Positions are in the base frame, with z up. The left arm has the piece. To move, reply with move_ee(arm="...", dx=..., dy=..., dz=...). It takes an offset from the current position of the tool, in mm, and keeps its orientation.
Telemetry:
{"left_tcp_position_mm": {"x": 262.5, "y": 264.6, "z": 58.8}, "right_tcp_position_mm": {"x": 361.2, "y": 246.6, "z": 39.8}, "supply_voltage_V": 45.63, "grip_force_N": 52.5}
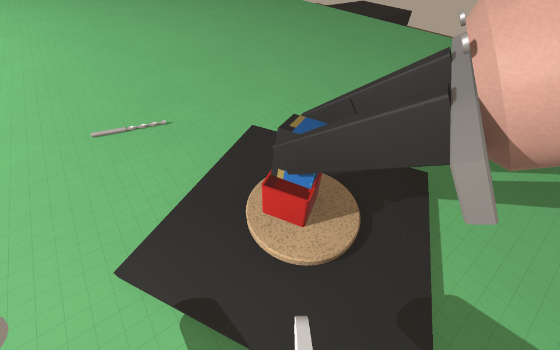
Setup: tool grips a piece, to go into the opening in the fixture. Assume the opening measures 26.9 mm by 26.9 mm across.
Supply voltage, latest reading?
45.63 V
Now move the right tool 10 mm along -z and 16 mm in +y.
move_ee(arm="right", dx=0.0, dy=16.0, dz=-10.0)
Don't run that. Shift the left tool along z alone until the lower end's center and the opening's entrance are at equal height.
move_ee(arm="left", dx=0.0, dy=0.0, dz=-3.4)
